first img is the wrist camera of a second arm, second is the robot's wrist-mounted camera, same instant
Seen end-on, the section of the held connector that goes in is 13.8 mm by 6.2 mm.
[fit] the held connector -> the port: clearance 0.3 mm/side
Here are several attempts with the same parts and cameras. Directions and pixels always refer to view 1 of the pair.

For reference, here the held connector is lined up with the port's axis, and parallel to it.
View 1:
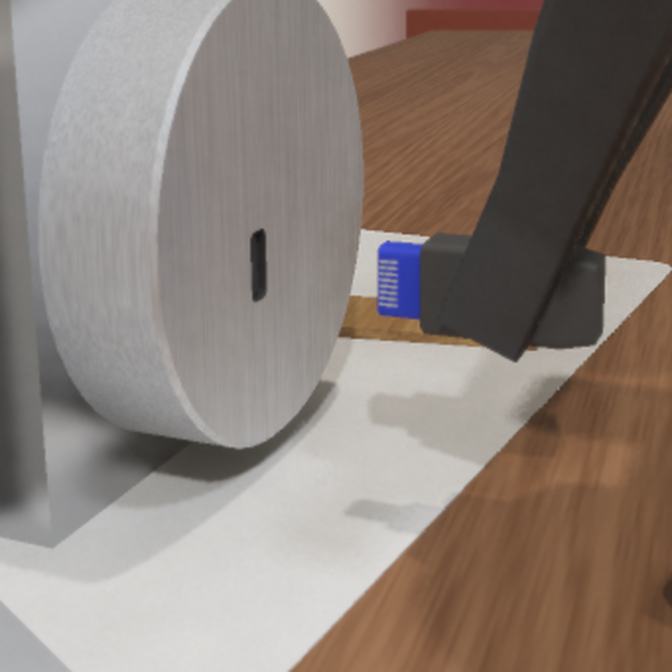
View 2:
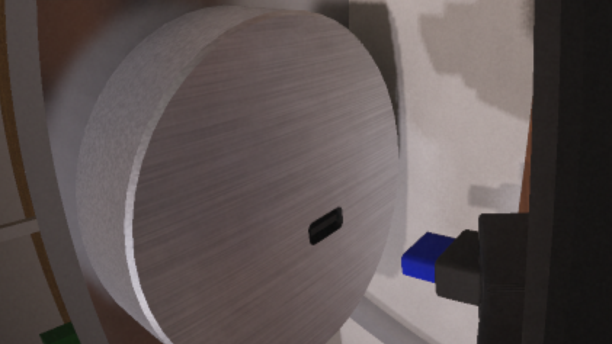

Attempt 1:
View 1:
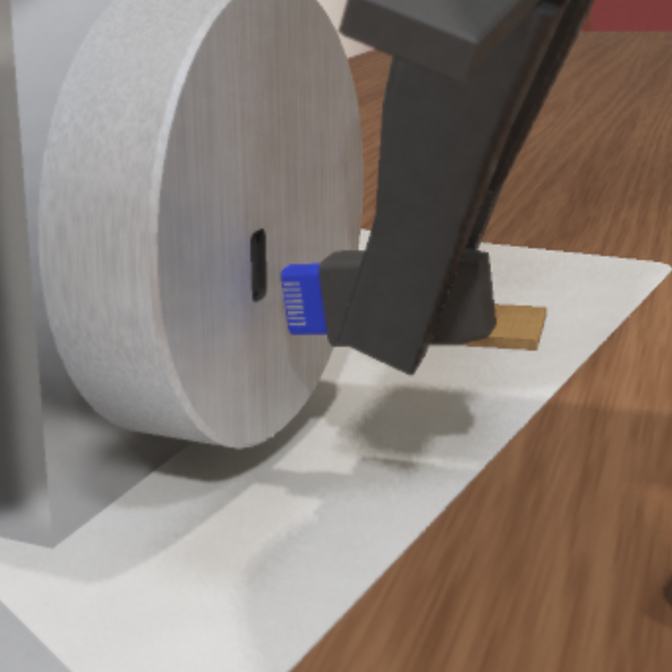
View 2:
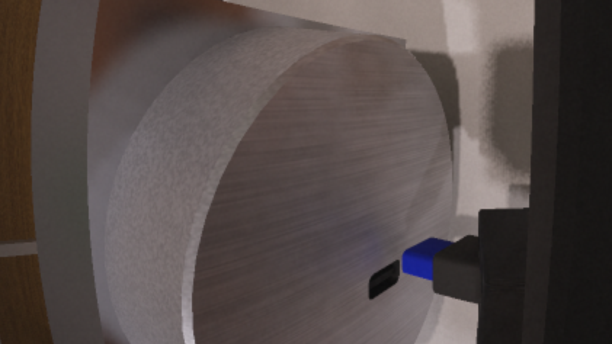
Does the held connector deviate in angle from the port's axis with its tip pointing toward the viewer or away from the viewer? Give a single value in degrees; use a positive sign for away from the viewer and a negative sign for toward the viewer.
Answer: -1
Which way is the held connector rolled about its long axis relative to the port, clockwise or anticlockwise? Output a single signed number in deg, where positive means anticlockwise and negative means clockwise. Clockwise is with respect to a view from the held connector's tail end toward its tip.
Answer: 1
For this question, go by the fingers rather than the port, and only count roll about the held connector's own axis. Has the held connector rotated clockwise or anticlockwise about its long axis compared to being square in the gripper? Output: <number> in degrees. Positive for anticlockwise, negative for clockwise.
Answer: -10
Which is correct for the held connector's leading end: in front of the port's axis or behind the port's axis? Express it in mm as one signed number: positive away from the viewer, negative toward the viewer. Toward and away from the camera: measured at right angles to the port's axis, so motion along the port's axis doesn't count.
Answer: 7.3
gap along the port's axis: 4.2 mm

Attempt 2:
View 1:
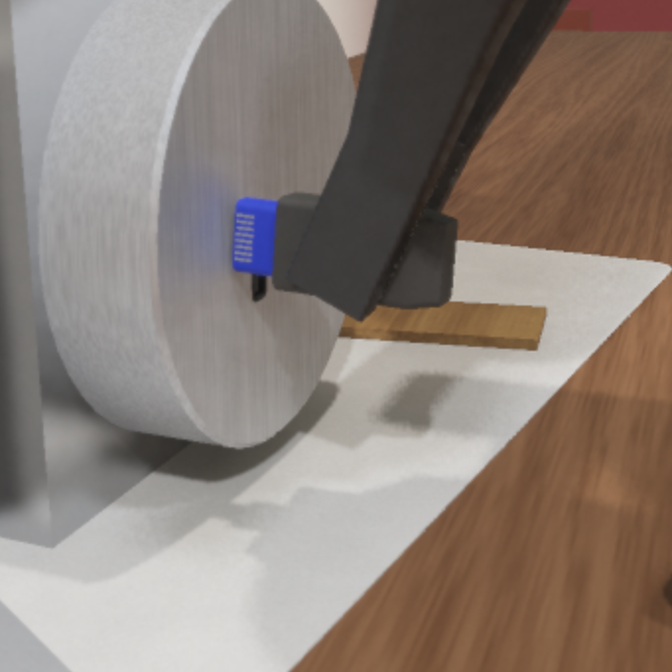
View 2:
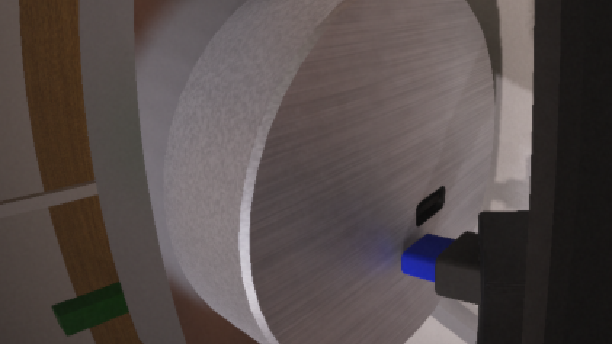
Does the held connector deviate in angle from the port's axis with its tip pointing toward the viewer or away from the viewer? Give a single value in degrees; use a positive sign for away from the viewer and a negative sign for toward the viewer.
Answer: -3
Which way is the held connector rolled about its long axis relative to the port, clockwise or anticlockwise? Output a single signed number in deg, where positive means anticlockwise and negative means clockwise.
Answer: -5
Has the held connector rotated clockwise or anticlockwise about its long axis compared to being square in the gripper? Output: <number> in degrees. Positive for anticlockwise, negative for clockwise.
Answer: -5
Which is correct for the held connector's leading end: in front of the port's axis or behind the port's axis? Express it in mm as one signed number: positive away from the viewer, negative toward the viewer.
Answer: -11.0
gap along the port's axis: 0.9 mm
